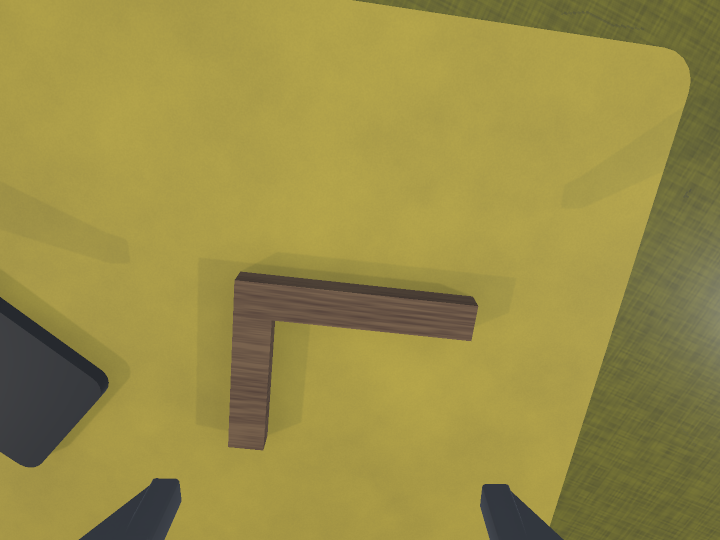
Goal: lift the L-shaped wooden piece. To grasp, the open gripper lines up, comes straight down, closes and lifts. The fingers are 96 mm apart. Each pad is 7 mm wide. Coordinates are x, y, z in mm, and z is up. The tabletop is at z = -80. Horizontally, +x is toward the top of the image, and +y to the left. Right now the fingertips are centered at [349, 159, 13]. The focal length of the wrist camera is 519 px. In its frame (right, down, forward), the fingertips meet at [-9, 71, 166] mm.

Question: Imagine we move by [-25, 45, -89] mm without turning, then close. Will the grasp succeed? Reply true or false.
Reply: true

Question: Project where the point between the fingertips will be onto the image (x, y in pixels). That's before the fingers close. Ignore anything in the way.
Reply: [252, 403]
